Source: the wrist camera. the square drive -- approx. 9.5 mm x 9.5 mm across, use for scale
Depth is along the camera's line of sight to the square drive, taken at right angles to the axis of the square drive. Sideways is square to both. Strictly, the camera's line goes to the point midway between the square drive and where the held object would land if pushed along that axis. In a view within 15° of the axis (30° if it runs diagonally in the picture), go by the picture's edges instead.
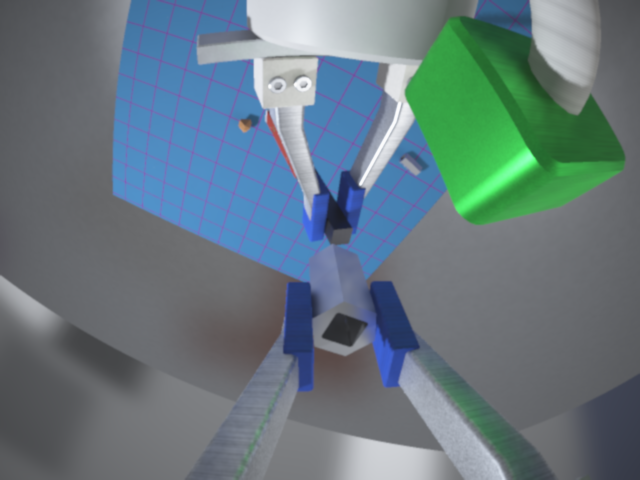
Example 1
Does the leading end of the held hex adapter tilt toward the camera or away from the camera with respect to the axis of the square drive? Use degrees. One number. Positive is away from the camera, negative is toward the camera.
23.1
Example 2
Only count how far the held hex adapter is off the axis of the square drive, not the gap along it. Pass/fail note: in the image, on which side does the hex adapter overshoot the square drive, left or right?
Left
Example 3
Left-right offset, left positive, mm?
8.6 mm
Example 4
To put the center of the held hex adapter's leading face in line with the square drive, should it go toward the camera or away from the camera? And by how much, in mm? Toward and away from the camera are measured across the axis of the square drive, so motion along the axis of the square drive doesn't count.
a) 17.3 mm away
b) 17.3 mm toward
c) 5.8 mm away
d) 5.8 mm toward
a
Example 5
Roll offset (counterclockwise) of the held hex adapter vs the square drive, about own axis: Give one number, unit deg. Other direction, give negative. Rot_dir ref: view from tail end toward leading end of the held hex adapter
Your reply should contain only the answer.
-21.1
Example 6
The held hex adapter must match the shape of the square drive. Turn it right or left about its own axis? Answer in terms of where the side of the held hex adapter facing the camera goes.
Left
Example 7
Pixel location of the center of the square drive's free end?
(341, 237)
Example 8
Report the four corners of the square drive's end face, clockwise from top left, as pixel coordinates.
(333, 230), (353, 228), (349, 243), (330, 246)
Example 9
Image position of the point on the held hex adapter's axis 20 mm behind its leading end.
(339, 300)
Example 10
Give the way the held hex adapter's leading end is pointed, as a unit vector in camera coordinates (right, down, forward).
[-0.05, -0.42, 0.91]
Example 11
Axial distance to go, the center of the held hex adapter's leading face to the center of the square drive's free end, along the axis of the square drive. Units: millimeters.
27.2 mm
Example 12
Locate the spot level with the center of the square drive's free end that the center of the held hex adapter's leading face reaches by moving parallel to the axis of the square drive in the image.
(311, 221)
